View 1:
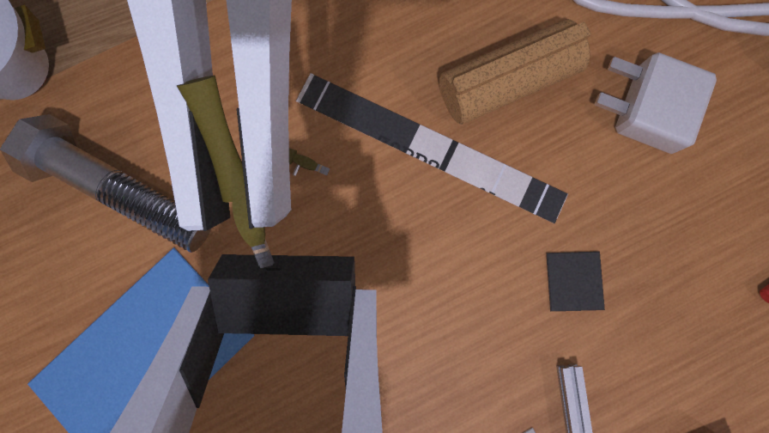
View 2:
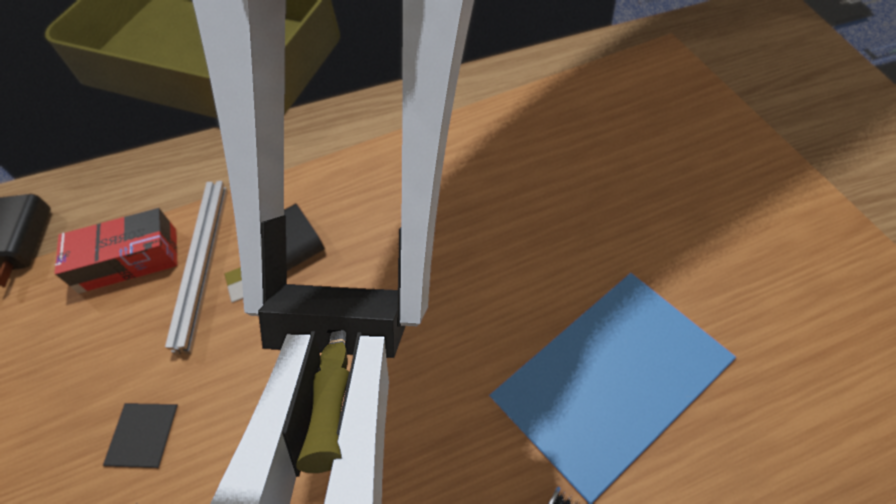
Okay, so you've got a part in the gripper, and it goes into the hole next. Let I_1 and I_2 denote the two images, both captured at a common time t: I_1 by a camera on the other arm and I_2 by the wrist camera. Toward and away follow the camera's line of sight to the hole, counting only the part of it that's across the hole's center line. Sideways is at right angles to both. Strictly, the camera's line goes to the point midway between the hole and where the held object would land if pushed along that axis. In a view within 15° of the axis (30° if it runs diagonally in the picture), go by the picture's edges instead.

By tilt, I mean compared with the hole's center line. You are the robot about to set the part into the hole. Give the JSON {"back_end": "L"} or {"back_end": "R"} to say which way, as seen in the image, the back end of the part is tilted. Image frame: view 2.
{"back_end": "R"}
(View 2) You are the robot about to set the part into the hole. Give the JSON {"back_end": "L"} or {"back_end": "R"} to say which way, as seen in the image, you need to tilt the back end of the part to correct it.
{"back_end": "L"}
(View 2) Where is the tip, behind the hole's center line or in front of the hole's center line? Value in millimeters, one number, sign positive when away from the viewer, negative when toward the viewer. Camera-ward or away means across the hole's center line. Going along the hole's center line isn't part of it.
-1
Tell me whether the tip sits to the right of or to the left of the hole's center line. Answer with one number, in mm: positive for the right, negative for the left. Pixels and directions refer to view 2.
1
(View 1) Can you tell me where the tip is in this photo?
(266, 266)
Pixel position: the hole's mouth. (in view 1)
(273, 269)
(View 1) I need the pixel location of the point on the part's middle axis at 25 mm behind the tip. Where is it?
(234, 182)
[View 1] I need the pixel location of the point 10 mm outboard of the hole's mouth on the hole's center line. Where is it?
(269, 237)
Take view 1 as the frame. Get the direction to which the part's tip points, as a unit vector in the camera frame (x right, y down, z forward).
[0.21, 0.86, 0.46]
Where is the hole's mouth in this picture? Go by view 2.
(334, 331)
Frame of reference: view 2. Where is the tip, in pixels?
(338, 332)
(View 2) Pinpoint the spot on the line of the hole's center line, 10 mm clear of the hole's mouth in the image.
(323, 350)
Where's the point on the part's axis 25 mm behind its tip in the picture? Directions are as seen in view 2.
(330, 385)
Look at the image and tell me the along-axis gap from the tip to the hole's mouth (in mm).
2 mm
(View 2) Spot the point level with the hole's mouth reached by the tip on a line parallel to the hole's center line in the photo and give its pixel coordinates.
(339, 329)
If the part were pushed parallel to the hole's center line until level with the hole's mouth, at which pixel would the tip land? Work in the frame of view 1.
(267, 270)
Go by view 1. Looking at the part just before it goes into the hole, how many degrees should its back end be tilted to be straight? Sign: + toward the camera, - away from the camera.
+4°
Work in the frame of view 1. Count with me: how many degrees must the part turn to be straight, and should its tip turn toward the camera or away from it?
4 degrees, away from the camera.
